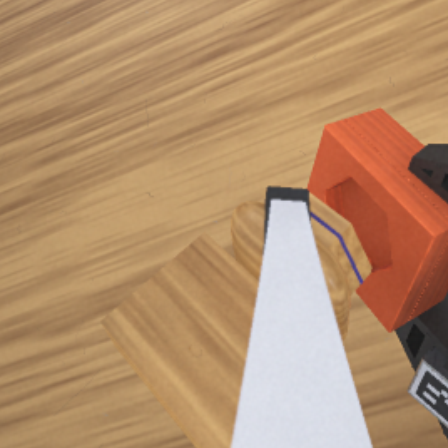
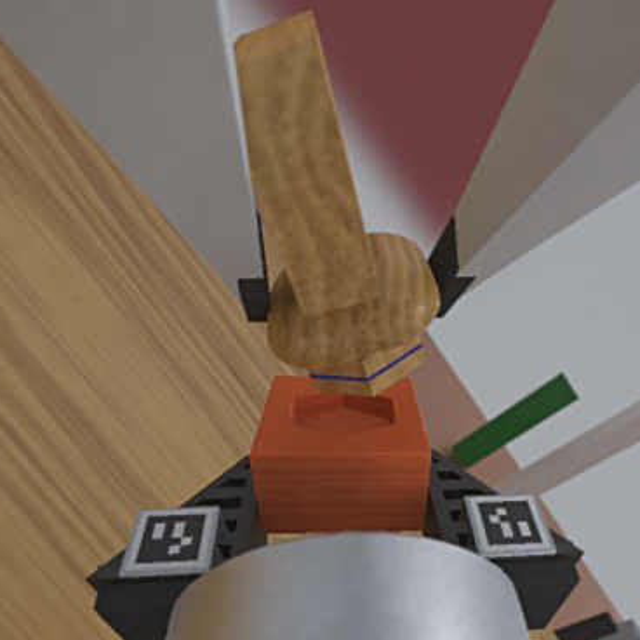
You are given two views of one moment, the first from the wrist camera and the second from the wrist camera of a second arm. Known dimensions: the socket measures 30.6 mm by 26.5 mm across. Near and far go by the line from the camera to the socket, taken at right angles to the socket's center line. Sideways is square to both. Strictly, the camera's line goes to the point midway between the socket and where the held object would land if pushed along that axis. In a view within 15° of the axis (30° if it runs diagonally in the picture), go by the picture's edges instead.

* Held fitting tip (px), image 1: (328, 233)
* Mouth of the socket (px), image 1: (355, 227)
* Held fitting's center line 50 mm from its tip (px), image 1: (184, 378)
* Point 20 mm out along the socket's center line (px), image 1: (300, 252)
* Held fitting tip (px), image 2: (368, 360)
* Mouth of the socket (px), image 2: (342, 409)
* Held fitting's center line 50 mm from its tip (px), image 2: (287, 92)
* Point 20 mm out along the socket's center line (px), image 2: (340, 331)
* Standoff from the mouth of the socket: 14 mm
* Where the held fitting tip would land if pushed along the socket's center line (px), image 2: (367, 412)
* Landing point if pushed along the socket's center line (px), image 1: (366, 216)

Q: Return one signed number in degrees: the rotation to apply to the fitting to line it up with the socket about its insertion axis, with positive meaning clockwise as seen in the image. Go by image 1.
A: 2

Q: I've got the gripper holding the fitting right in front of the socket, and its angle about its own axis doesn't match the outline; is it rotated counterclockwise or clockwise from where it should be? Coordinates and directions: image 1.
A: It's rotated 2° counterclockwise from where it should be.

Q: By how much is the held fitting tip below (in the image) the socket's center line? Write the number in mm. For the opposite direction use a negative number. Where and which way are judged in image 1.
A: -1

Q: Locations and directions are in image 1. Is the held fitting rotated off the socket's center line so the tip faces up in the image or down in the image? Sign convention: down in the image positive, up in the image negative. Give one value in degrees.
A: -19

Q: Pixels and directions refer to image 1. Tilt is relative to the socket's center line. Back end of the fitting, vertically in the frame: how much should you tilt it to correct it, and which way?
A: 19°, up

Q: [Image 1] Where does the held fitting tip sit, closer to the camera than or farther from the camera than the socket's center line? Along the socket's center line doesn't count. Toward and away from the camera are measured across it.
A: Closer

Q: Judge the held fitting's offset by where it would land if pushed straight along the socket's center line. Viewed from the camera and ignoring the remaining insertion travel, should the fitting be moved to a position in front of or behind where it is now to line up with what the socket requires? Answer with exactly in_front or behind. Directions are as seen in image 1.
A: behind
